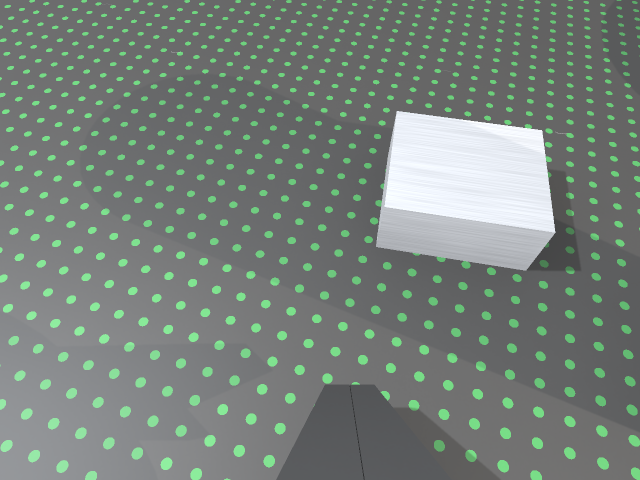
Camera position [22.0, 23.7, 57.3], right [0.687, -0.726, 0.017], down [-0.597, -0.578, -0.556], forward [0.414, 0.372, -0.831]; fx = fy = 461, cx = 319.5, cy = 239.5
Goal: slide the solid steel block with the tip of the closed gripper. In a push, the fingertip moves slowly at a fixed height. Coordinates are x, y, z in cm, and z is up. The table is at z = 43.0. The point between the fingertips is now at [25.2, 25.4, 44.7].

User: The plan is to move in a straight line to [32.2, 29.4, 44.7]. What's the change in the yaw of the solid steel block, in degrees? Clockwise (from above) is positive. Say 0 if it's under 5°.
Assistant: 25

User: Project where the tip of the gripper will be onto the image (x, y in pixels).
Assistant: [395, 173]

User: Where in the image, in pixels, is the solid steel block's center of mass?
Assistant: [459, 188]

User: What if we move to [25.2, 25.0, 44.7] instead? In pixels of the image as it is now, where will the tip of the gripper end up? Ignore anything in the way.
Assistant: [361, 403]
